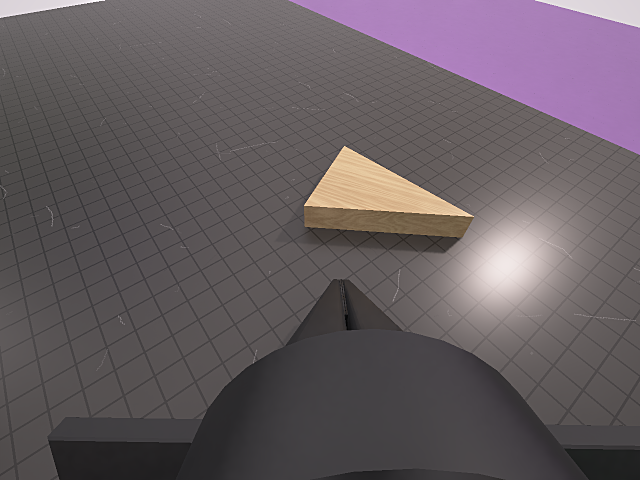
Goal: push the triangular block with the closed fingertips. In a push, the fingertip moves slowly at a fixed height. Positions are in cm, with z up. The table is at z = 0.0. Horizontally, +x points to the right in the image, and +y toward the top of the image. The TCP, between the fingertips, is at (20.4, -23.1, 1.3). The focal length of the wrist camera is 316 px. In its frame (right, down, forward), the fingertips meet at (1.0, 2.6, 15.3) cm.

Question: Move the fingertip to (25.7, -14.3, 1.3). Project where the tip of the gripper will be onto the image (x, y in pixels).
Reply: (415, 175)

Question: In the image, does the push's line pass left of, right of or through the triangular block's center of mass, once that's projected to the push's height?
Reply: Right of it

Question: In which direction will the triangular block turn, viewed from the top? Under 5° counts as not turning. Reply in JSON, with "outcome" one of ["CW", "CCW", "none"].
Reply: {"outcome": "CCW"}
